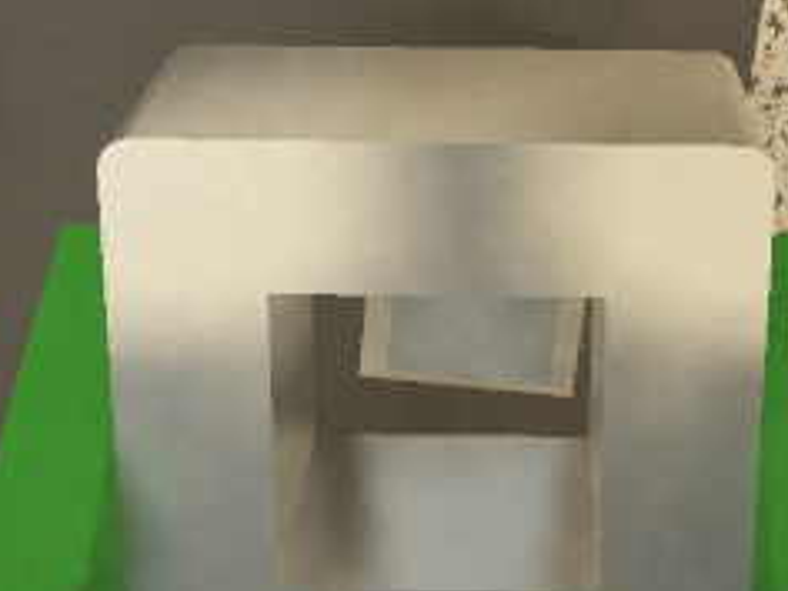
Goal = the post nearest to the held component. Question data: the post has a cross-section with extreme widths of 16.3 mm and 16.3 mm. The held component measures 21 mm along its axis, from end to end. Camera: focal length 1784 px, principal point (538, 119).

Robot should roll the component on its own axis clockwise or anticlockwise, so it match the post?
clockwise

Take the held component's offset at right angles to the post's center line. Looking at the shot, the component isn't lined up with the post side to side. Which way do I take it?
Right

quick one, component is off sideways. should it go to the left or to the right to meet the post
to the right

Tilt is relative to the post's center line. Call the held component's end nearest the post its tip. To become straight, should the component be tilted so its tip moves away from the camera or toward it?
It should be tilted so its tip moves toward the camera.

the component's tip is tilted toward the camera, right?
no
